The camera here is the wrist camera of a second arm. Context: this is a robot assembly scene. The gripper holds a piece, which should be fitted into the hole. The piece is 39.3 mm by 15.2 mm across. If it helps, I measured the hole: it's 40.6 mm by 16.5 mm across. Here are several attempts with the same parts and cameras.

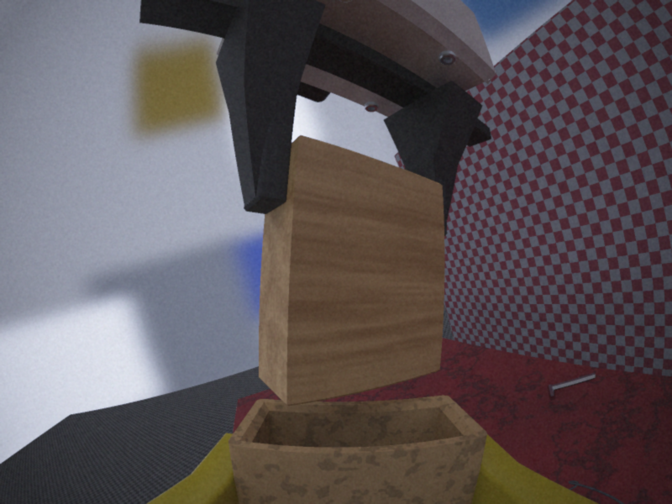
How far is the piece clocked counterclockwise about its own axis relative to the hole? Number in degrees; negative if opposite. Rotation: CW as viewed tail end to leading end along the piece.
32
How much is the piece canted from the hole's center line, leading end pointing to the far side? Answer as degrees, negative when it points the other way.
0
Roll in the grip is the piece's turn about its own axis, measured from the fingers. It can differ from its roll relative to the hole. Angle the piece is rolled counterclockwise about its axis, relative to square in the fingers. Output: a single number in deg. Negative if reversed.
0

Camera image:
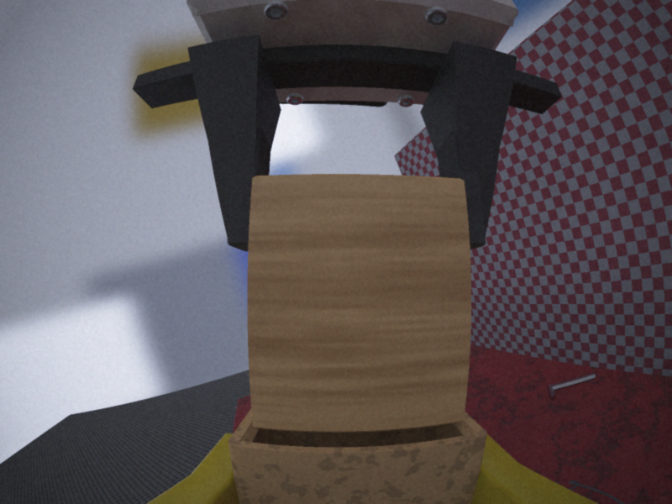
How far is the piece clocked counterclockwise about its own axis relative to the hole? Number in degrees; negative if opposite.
0
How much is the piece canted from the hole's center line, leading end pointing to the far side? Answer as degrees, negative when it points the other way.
0
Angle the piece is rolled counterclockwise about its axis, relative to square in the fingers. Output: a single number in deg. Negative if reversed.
0

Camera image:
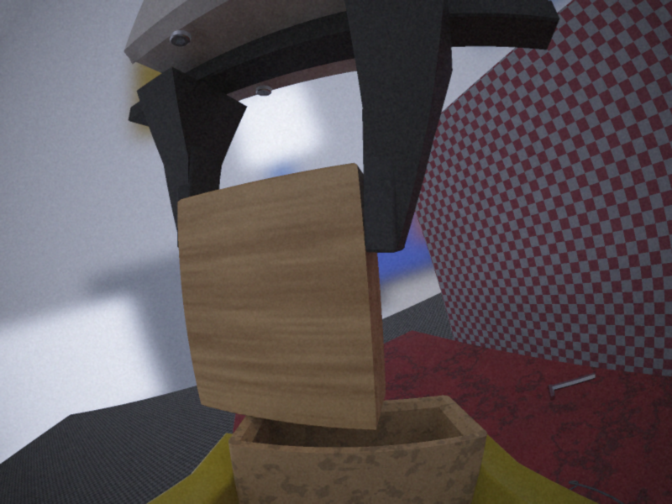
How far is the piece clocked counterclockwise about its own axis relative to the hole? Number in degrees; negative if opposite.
-16
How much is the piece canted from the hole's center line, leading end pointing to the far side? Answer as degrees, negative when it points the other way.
5
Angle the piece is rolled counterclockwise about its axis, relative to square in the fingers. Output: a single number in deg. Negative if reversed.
6
